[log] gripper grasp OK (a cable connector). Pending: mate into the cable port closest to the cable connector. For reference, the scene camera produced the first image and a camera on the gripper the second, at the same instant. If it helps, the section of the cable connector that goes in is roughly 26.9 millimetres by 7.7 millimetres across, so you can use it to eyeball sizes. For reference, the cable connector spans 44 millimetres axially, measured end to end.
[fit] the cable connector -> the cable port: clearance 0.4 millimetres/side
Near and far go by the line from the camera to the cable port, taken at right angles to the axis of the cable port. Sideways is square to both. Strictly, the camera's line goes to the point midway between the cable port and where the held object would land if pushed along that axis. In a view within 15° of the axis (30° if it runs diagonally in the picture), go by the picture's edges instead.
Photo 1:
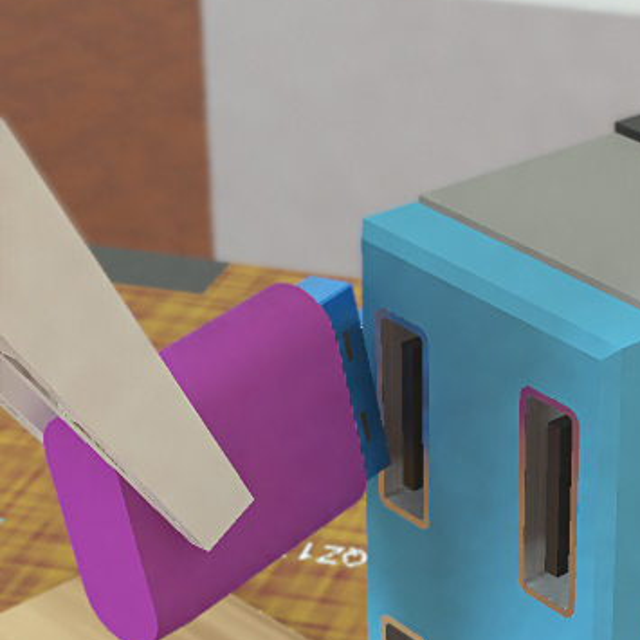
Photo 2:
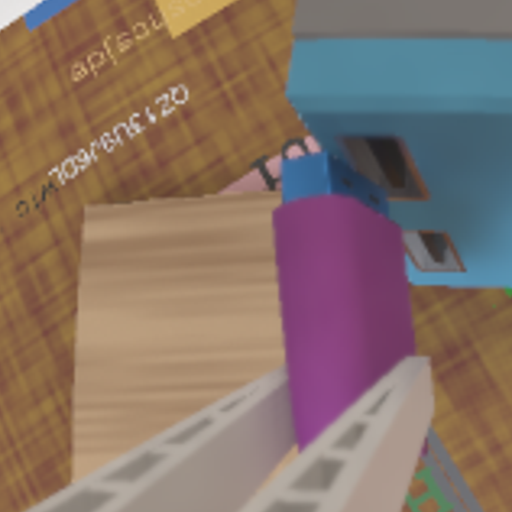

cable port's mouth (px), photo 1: (403, 419)
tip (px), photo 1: (352, 370)
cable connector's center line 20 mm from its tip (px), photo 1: (244, 441)
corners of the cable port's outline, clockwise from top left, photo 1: (381, 315), (422, 337), (424, 522), (384, 497)
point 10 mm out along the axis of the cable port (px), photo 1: (342, 444)
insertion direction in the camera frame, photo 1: [0.69, -0.28, 0.66]
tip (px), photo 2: (336, 176)
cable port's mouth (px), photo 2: (385, 169)
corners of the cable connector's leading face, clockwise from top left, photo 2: (278, 160), (326, 149), (387, 190), (345, 199)
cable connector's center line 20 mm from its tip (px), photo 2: (348, 303)
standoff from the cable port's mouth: 3.3 mm
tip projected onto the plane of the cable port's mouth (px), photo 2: (338, 156)
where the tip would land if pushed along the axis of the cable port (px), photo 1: (372, 363)

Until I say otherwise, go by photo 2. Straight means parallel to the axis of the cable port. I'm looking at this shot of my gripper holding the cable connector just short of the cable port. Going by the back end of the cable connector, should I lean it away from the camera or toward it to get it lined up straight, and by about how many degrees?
Toward the camera, 3°

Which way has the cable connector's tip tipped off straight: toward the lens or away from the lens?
Toward the lens, by 3°.

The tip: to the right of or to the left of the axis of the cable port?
left

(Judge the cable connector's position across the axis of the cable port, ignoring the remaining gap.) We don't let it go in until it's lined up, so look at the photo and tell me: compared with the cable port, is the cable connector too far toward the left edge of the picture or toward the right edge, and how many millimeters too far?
Toward the left edge, 7.7 mm

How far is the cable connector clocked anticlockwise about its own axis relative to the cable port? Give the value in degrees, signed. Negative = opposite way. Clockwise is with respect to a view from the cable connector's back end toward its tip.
+8

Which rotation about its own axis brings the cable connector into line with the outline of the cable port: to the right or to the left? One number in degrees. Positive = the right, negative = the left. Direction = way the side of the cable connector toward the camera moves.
+8

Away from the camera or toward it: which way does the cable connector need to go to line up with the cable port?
away

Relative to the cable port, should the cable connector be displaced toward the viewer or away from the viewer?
Away from the viewer

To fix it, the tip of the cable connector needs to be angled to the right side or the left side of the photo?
It needs to be angled to the right side.

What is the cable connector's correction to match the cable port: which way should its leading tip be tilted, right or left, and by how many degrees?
Right, 11 degrees

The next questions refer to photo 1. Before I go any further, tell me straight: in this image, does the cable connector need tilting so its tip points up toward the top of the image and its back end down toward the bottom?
No

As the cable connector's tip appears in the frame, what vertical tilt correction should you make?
Tip tilted down
